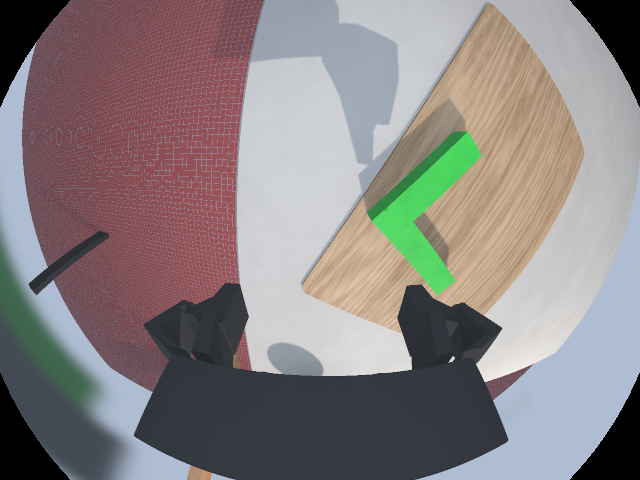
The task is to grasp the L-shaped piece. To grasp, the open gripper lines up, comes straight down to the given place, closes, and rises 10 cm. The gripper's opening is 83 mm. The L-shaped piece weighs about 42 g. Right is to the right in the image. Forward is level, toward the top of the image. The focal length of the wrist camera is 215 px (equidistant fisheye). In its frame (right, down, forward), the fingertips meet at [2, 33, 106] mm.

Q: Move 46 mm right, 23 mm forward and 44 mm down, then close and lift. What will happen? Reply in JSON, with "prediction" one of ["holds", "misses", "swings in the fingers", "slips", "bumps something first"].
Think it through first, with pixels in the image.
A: Open fingertips: [330, 229] and [446, 231]
Their height above the table: 9 mm
Way in: clear.
The fingers overlap it by 7 mm from their tips.
Width at the pads: 43 mm
Once gripped, the pads press on it about 15° from head-on.
Weight: about 42 g
Center of mass: [426, 218], 20 mm horizontally from the middle of where it's gripped
The pads can hold that.
Answer: {"prediction": "holds"}

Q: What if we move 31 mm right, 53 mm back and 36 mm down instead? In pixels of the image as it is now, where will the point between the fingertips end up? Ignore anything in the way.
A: [361, 322]

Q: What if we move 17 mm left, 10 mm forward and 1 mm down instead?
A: [289, 287]

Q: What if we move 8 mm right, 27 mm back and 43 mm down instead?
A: [334, 292]

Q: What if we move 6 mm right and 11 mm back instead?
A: [334, 319]

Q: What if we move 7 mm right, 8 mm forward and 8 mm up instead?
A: [339, 303]

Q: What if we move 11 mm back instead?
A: [322, 319]
